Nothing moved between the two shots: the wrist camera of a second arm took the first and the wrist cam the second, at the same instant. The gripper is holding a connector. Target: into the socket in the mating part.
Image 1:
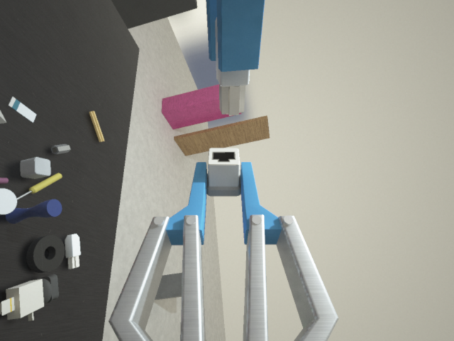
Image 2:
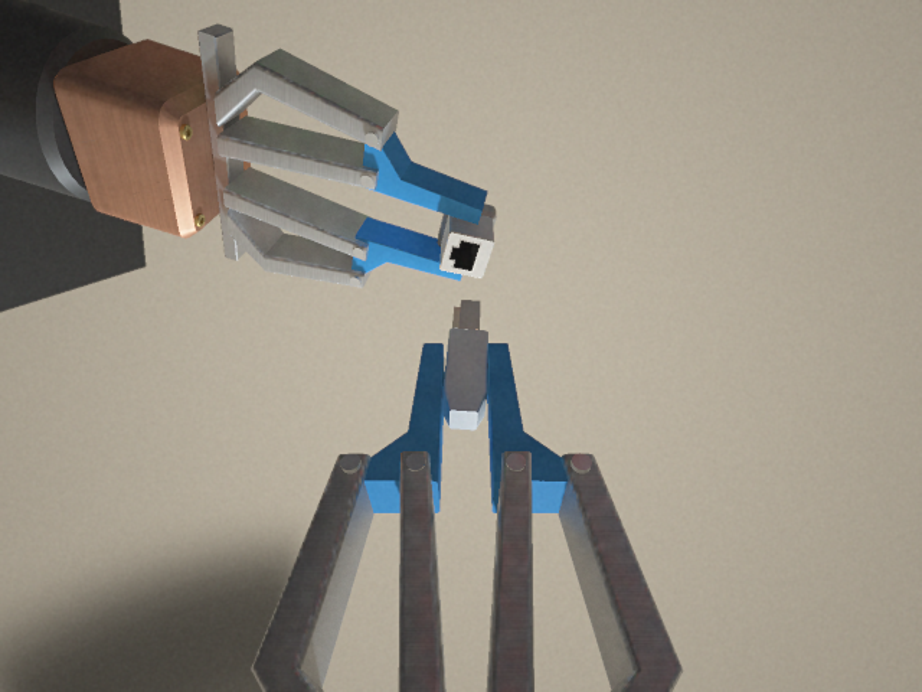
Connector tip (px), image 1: (231, 110)
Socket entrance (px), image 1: (223, 155)
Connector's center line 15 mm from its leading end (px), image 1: (232, 81)
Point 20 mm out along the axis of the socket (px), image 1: (223, 124)
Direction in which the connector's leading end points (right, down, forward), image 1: [-0.01, 0.77, 0.64]
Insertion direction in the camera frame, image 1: [-0.01, 0.80, 0.60]
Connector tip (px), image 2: (469, 312)
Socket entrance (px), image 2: (466, 256)
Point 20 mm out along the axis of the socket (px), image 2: (466, 290)
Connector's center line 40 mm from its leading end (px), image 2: (464, 405)
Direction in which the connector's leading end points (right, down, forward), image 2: [0.05, -0.71, 0.70]
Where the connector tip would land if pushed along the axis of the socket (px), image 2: (469, 266)
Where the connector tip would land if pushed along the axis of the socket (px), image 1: (230, 153)
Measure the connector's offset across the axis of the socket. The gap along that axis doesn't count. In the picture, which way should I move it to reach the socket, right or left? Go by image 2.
left
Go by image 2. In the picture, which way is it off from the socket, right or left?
right
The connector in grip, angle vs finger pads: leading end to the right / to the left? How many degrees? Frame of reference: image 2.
Right, 3°
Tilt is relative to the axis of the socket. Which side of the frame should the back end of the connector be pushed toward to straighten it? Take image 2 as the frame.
Right
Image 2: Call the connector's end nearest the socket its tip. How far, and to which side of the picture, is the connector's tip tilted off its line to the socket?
3° to the right
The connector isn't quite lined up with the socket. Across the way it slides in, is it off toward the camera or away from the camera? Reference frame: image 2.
away
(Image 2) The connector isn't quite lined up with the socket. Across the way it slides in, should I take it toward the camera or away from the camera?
toward
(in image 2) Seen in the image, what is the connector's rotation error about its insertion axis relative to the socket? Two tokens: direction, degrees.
anticlockwise 12
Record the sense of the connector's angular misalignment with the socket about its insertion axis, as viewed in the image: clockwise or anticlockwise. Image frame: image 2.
anticlockwise
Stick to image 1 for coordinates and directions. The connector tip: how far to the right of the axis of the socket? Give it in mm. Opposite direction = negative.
4.1
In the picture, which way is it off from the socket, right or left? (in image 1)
right
